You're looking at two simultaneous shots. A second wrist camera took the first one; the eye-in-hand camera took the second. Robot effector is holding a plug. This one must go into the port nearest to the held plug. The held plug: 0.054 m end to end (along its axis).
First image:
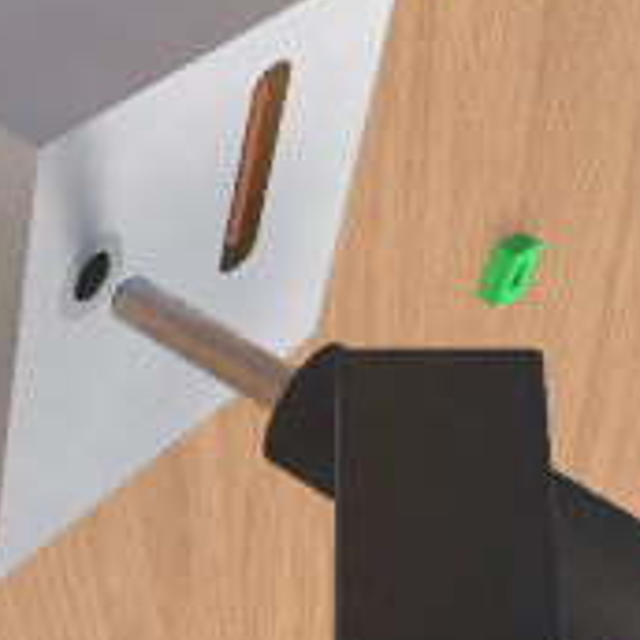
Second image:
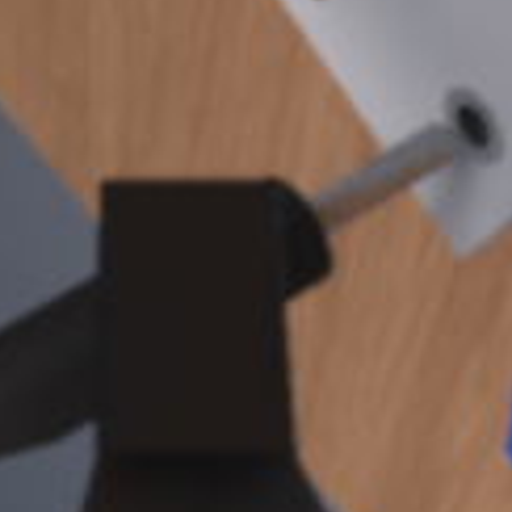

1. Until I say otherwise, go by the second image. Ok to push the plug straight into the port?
Yes. It's lined up and straight, so slide it straight in.
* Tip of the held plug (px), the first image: (122, 293)
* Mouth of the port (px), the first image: (91, 276)
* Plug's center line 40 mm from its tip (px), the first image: (547, 548)
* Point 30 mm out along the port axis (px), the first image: (401, 459)
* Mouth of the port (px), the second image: (473, 126)
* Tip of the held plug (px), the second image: (447, 138)
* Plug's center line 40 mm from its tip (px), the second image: (90, 349)
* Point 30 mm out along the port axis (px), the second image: (213, 277)
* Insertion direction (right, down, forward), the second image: [0.83, -0.46, 0.32]
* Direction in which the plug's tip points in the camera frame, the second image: [0.82, -0.46, 0.32]
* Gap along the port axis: 3 mm
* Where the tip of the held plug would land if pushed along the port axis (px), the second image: (472, 124)
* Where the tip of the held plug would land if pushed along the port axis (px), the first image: (93, 276)
